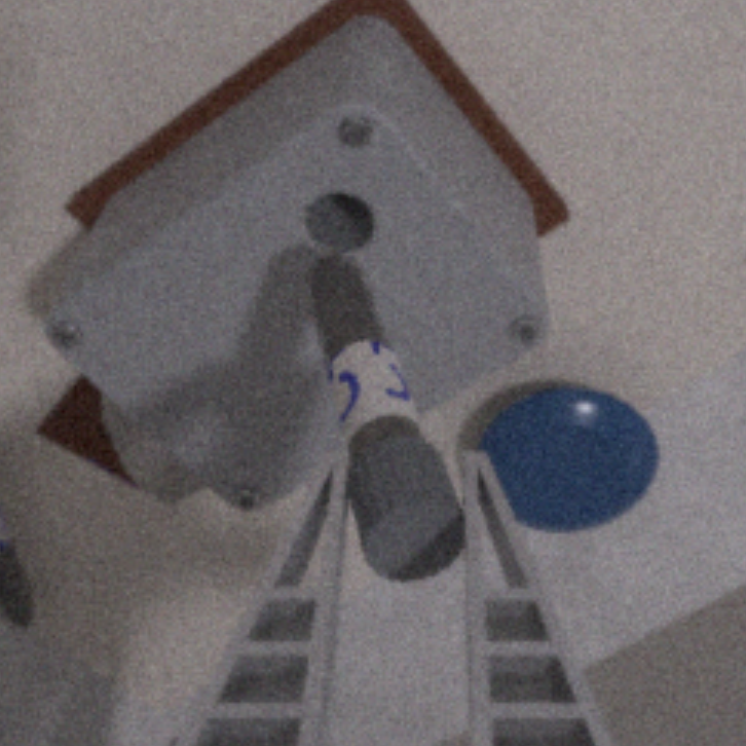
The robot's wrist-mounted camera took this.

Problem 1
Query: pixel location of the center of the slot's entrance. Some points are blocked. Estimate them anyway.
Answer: [339, 226]
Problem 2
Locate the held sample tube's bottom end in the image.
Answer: [326, 253]
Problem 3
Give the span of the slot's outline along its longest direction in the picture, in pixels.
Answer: 69 px
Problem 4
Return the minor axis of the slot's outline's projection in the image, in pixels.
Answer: 60 px
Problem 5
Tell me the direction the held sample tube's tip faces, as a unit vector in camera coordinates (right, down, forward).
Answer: [-0.24, -0.49, 0.84]
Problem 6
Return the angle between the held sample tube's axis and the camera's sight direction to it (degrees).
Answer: 32°
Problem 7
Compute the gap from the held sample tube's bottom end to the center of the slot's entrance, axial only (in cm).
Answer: 1.15 cm
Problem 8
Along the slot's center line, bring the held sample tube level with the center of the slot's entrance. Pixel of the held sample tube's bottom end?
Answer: [331, 221]
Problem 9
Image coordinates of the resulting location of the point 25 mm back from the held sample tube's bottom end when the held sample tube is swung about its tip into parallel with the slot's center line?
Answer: [312, 336]
